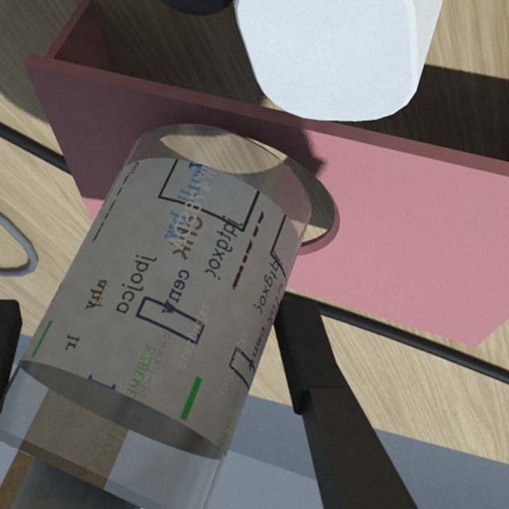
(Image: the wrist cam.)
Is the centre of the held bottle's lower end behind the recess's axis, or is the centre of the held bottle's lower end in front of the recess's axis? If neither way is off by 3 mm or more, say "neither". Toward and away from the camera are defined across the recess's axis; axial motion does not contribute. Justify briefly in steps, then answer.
Leading end at (220, 184), recess at (234, 200)
Gap along the axis ≈ 6.4 mm
Pushed straight in, it lands at (227, 166)
Its miss has a component of 28.3 px toward the viewer
Scale that way ≈ 1.74 px/mm
Offset = 28.3 / 1.74 = 16.3 mm
Answer: in front
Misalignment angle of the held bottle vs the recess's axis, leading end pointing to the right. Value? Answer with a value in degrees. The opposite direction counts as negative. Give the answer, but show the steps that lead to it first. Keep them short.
Leading end at (220, 184)
50 mm back along its center line: (152, 338)
If it were straight, that would be at (152, 338)
The difference has a component of 0.0 px to the left
At about 3.92 px/mm, that's 0.0 / 3.92 = 0.0 mm
Its rear end leans asin(0.0 / 50) = 0° that way
Answer: 0
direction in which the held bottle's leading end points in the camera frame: [0.40, -0.83, 0.39]
